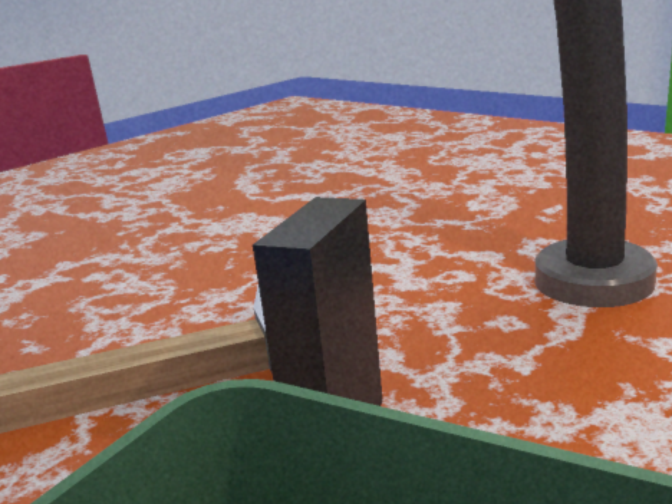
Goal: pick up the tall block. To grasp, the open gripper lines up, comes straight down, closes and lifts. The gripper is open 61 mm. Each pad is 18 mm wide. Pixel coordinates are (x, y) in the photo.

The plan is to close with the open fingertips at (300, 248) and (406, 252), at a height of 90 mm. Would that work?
No.
